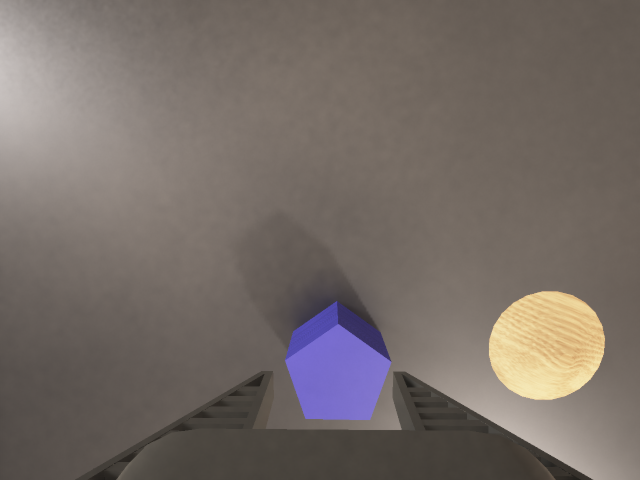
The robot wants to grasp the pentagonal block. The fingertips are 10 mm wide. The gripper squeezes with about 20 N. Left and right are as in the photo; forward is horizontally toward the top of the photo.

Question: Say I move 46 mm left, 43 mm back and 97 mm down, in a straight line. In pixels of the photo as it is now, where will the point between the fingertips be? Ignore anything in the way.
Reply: [260, 368]

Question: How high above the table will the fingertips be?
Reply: 13 mm

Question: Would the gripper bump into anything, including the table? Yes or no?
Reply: Yes

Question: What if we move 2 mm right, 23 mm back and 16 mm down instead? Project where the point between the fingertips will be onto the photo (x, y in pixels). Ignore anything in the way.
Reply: [337, 416]

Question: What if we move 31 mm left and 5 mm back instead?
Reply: [248, 395]

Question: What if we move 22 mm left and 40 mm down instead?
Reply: [285, 340]
